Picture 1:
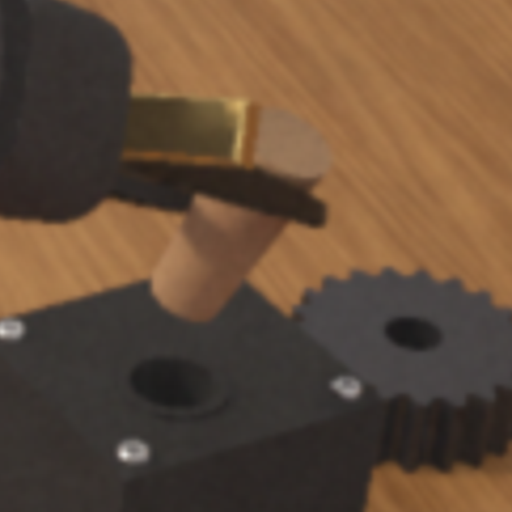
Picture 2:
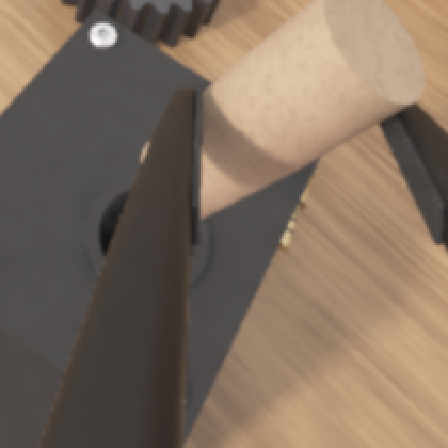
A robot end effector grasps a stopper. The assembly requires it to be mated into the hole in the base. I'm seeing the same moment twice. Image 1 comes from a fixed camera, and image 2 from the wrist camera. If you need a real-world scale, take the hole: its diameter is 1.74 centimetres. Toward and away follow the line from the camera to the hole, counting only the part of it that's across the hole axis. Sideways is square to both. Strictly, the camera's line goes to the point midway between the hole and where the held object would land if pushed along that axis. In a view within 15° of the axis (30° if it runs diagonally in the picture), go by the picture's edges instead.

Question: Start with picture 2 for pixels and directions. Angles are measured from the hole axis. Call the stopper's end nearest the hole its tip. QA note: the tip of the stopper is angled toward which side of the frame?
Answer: Left
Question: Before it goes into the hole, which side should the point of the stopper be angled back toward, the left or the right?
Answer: It should be angled back toward the right.
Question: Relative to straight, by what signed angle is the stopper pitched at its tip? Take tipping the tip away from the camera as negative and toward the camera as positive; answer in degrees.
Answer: +10.8°
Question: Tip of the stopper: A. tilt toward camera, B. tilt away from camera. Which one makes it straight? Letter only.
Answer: B
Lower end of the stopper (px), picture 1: (184,293)
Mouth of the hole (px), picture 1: (173,382)
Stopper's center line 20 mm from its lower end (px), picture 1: (231,224)
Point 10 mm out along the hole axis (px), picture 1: (178,341)
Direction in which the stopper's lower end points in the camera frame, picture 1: [-0.33, 0.69, 0.64]
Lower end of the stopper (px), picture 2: (178,177)
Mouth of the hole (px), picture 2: (148,234)
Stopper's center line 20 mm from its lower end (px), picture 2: (260,120)
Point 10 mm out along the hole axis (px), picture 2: (161,209)
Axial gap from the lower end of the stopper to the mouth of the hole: 21.3 mm
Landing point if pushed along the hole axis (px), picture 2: (147,234)
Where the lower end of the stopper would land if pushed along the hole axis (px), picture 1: (173,382)
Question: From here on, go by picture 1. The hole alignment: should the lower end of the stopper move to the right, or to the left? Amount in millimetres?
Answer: 0.0 mm
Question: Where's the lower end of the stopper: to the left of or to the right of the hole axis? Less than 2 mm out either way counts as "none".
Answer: none
